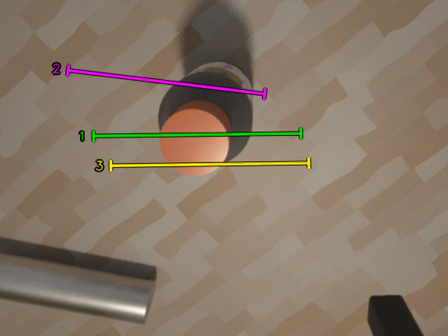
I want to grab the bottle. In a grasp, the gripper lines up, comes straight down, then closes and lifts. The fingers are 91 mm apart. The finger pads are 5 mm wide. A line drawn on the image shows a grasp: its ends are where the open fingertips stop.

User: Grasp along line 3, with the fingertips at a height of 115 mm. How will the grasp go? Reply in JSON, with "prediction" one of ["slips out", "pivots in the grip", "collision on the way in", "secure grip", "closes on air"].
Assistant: {"prediction": "slips out"}
